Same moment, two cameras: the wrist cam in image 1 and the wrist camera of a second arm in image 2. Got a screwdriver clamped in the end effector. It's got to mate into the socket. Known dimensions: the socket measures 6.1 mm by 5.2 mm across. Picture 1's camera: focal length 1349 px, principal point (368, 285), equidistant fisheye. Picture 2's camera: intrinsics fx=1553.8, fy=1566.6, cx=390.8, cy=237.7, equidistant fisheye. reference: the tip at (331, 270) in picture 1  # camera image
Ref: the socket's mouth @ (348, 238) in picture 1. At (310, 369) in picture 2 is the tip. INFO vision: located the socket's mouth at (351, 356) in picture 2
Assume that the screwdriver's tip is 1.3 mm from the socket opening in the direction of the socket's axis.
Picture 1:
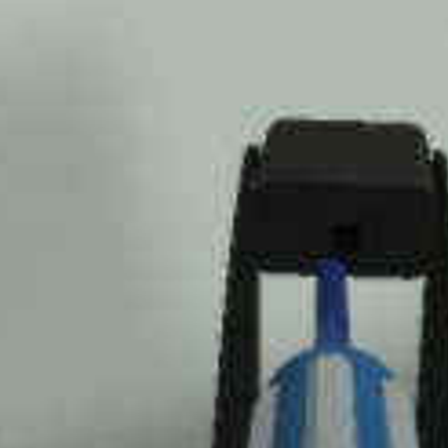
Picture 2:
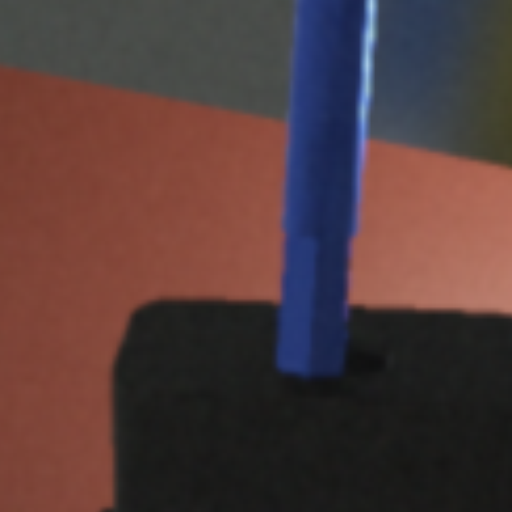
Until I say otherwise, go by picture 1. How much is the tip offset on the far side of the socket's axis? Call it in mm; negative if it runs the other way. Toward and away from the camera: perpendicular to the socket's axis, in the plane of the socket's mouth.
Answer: 5.7
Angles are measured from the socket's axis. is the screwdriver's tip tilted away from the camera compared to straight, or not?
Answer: yes
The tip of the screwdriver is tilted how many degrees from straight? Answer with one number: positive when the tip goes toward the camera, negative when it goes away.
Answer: -8.8°
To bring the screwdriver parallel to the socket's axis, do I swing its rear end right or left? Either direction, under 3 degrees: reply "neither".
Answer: neither
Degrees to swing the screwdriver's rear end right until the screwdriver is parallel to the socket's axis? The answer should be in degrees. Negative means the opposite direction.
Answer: -1.2
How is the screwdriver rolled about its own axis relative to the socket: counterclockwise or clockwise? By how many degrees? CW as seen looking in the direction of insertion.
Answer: Can't tell exactly from this view: somewhere between 29.0 degrees clockwise and 2.0 degrees counterclockwise. I'd look again from closer, or from another side.
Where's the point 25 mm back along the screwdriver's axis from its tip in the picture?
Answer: (331, 306)
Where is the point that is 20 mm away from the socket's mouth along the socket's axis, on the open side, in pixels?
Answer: (347, 282)
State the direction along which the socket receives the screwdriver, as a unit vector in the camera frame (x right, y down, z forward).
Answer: [0.00, -0.39, 0.92]
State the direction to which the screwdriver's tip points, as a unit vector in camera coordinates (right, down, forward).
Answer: [-0.03, -0.25, 0.97]
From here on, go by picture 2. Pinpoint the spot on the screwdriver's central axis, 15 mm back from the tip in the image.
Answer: (324, 160)
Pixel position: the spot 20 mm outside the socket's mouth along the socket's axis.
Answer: (364, 96)
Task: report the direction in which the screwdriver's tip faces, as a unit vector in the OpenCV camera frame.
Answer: [-0.07, 0.98, 0.18]
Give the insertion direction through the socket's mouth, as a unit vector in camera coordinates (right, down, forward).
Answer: [-0.05, 0.94, 0.33]
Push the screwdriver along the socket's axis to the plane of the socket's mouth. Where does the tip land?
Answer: (310, 386)
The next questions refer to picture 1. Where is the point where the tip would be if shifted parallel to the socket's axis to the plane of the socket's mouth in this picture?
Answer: (331, 267)
